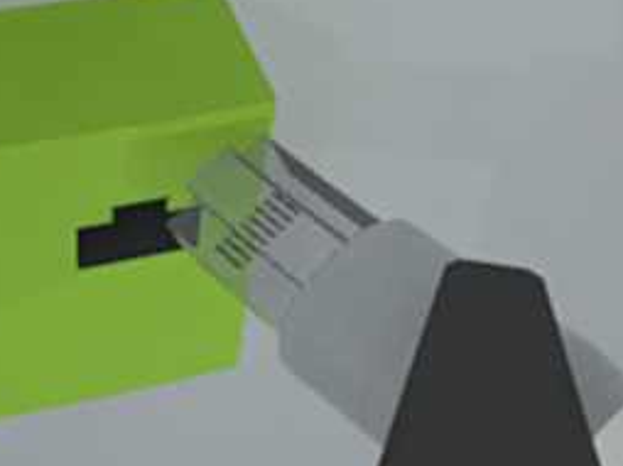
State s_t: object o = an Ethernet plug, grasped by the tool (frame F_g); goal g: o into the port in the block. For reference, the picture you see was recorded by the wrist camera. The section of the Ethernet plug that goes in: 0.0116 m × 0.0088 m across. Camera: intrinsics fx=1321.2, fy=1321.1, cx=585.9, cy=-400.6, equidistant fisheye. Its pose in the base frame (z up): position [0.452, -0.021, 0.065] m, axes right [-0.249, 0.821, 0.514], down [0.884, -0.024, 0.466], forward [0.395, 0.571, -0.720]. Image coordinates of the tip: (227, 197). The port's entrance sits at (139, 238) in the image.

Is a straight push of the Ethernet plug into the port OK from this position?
Not yet. Tilt the Ethernet plug's back end 20° left and 7° away from the camera, pivoting on its tip. Roll it 24° clockwise, as seen from its back end. Shift the Ethernet plug 8.7 mm left and 7.1 mm away from the camera. Then push it straight in.

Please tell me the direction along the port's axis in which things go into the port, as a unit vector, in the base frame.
[0.00, 0.00, -1.00]

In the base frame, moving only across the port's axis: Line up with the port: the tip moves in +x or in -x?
+x

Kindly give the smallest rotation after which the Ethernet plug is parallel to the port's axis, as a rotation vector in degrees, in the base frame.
[17, 12, 0]

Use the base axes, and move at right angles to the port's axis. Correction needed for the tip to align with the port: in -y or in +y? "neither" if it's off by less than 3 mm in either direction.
-y
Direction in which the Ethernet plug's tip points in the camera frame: [-0.77, -0.25, 0.58]
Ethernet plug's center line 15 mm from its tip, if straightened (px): (297, 338)
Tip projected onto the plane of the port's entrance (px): (211, 162)
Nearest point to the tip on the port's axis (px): (153, 273)
